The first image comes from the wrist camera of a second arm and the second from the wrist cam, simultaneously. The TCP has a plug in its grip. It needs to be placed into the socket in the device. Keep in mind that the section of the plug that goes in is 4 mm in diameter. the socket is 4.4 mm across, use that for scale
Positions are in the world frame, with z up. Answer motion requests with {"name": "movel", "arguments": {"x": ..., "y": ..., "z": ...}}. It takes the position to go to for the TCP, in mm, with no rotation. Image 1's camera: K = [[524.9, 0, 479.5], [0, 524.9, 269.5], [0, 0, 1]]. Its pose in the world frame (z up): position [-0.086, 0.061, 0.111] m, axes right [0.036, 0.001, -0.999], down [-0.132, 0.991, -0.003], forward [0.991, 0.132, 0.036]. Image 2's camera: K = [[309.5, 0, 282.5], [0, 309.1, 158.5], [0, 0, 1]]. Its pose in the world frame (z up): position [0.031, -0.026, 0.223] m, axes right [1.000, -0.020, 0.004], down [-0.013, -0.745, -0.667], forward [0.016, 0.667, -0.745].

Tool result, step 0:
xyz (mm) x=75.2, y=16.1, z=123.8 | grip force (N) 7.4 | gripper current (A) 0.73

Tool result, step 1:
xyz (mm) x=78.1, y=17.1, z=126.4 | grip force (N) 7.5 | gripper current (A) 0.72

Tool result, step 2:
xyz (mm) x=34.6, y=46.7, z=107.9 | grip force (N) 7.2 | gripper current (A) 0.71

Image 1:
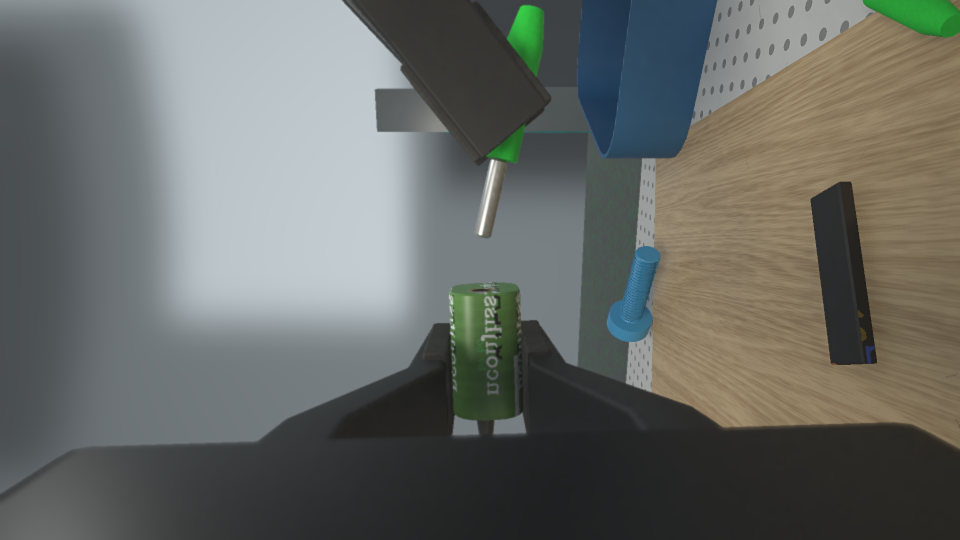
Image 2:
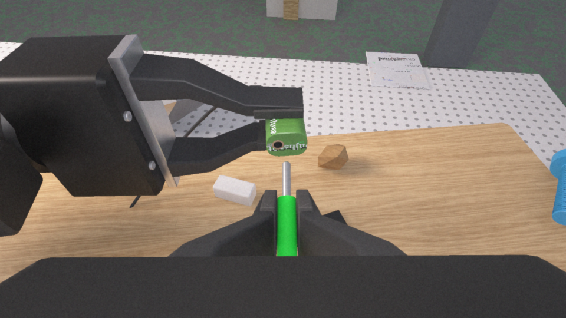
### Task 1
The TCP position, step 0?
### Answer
x=75.2, y=16.1, z=123.8
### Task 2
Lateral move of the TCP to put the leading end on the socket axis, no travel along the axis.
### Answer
{"name": "movel", "arguments": {"x": 31.3, "y": 46.6, "z": 108.4}}
